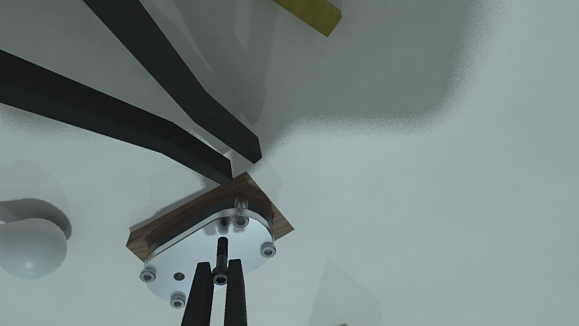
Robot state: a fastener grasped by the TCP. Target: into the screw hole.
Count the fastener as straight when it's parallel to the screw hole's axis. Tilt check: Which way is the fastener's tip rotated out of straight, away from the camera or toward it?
The tip is rotated 5.5° toward the camera.
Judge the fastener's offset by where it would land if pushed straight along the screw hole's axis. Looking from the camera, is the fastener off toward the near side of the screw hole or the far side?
Near side
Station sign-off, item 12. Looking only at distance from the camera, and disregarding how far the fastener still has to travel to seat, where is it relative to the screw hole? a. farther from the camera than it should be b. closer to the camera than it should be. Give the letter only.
b
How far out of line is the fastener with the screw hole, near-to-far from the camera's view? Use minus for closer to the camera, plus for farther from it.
-23 mm
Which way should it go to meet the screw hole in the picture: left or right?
Left
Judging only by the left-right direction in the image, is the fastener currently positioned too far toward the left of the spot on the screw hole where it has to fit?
No
